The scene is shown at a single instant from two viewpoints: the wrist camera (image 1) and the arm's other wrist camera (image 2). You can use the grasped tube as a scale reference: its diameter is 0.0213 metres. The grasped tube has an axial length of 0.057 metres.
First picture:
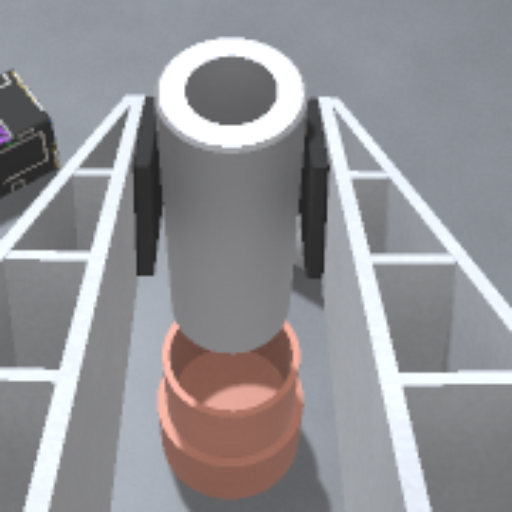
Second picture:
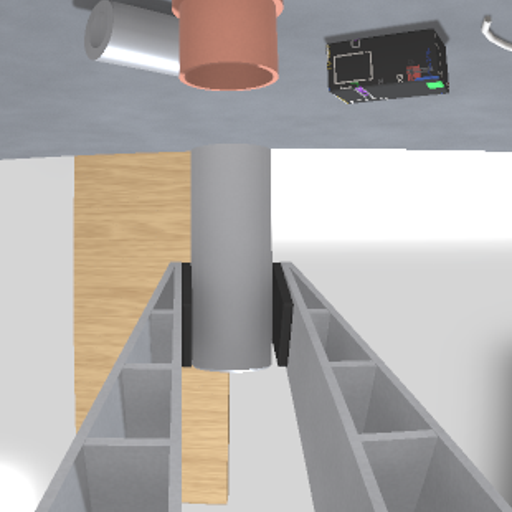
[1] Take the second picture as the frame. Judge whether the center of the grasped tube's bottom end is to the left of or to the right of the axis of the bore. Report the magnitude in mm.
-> 0.2 mm right

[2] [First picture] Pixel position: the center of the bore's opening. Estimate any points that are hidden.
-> (231, 354)

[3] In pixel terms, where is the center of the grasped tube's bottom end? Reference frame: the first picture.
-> (230, 301)

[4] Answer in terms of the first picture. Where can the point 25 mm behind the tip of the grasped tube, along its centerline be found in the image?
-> (230, 221)

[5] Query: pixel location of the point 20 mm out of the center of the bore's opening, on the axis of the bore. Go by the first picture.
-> (231, 302)

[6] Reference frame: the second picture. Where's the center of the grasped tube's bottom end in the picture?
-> (230, 151)

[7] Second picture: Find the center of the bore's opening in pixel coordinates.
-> (228, 77)

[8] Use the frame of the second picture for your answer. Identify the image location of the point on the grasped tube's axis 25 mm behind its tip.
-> (231, 245)

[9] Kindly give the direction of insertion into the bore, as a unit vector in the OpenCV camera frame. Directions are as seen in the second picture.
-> [0.00, -1.00, 0.01]

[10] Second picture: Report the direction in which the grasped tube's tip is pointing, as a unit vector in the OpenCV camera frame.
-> [0.00, -1.00, 0.01]

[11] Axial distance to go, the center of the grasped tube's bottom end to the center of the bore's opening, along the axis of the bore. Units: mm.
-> 20.5 mm

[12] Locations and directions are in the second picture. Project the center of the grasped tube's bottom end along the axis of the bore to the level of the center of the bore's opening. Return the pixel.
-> (229, 77)

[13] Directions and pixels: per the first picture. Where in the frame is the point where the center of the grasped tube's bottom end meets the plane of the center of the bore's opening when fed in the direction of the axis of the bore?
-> (230, 354)

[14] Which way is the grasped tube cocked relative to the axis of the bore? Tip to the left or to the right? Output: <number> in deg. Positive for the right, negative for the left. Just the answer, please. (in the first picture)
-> 0.2
